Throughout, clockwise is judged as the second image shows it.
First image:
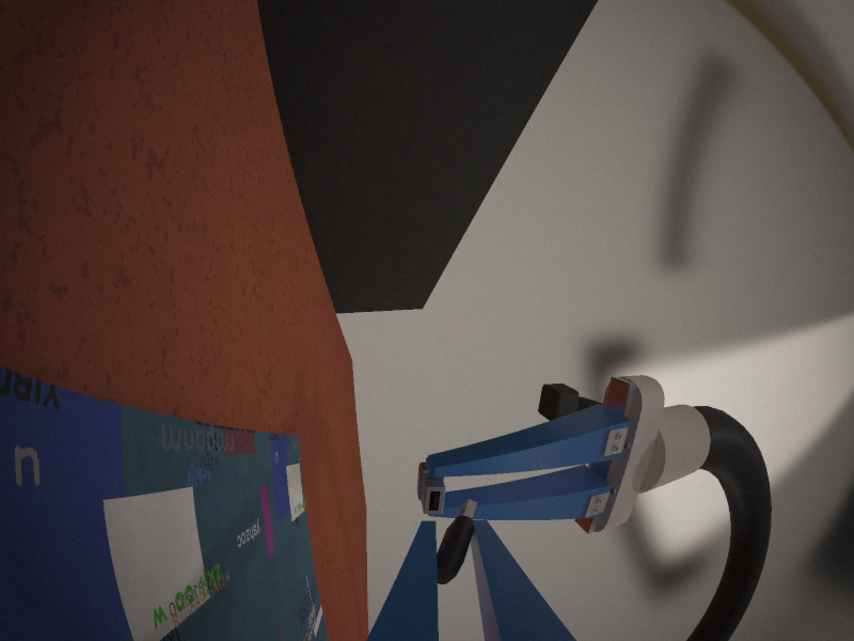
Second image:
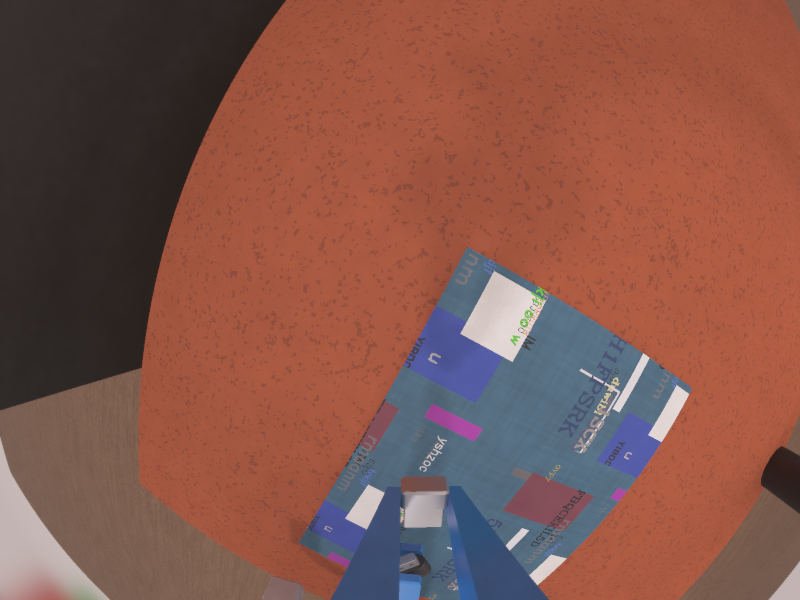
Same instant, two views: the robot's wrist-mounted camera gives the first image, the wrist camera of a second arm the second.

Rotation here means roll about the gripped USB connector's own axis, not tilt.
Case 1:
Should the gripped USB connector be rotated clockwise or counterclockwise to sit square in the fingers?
Clockwise
